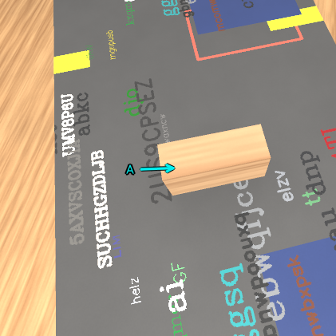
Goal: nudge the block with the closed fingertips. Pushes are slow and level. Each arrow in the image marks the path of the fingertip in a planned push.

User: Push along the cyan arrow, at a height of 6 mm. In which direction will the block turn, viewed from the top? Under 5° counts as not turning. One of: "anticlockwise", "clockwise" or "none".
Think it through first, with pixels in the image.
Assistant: The push goes from (141, 169) to (173, 168).
In the image, it goes mostly right.
The center of mass is at (214, 161). Projected to the push's height, it's at (215, 167).
The push's line passes through the center of mass.
Pushing right, through the center of mass, slides it with almost no turn.
Answer: none
